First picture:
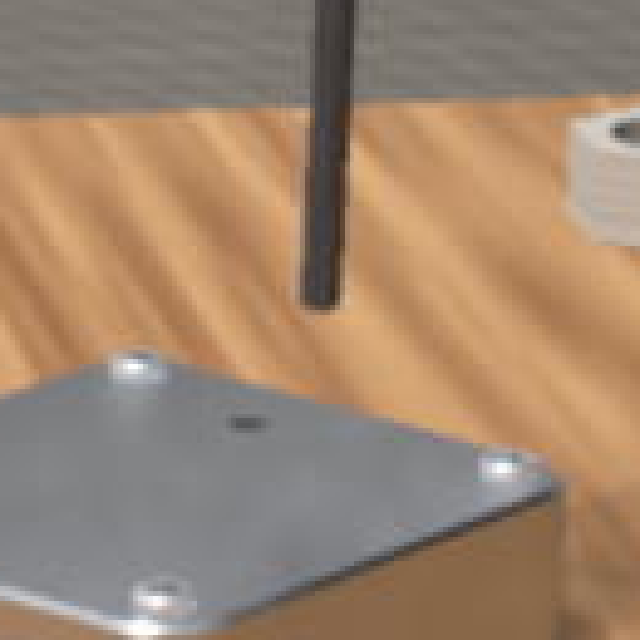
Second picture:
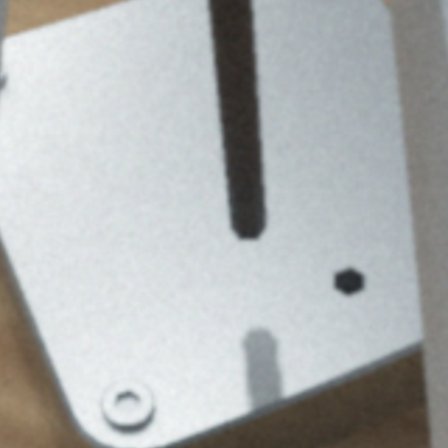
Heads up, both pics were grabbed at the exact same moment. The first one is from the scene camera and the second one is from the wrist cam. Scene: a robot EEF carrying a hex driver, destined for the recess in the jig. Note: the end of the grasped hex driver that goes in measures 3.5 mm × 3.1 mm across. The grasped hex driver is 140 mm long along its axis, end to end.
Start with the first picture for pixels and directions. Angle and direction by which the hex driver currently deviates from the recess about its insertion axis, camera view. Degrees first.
23° clockwise

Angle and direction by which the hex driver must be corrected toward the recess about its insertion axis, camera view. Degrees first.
23° counterclockwise

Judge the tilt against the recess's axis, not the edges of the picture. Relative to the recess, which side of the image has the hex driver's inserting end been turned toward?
Left

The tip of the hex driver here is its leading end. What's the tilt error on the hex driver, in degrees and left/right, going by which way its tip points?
2° left

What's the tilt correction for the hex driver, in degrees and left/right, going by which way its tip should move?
2° right

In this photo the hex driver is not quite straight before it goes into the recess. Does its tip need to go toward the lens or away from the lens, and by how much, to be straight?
Toward the lens, 2°

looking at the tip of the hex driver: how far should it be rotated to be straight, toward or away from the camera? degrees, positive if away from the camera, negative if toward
-2°

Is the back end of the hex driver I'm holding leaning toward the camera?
Yes.

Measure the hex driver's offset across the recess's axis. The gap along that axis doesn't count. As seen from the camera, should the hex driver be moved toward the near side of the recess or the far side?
far

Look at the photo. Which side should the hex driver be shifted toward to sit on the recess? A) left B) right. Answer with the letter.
A

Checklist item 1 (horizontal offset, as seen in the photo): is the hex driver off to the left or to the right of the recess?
Right
